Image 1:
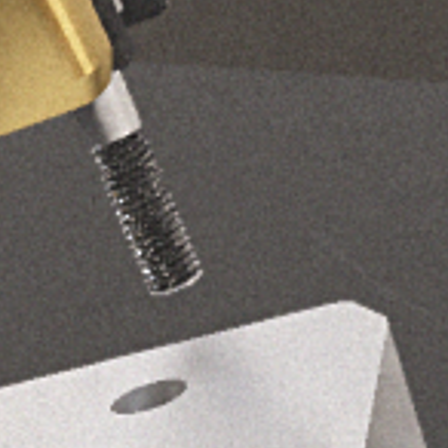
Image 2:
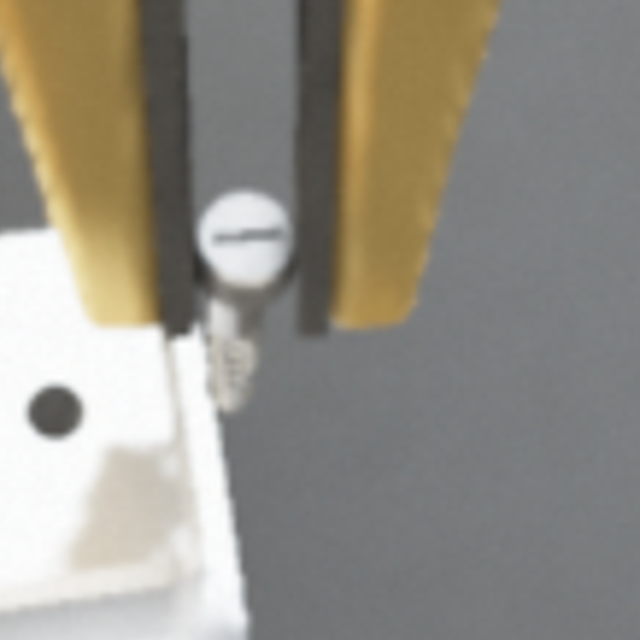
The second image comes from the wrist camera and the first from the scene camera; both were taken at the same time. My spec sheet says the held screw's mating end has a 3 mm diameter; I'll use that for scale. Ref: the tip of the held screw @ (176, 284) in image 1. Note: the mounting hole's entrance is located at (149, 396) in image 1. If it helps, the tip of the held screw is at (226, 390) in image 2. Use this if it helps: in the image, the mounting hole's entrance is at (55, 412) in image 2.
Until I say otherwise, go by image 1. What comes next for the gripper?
Tilt the held screw's rear end 4.5 degrees right and 4.9 degrees to the near side, pivoting on its leading end. Shift the held screw 3.1 mm left and 10.1 mm to the near side. Then slide it straight in.
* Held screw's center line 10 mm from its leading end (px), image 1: (103, 107)
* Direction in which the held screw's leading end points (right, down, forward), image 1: [0.40, 0.88, 0.25]
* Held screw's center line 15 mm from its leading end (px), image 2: (244, 258)
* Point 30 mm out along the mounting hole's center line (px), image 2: (25, 185)
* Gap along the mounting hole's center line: 1.9 mm
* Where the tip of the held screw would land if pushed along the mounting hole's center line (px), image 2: (226, 401)
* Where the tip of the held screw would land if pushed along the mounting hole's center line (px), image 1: (187, 317)
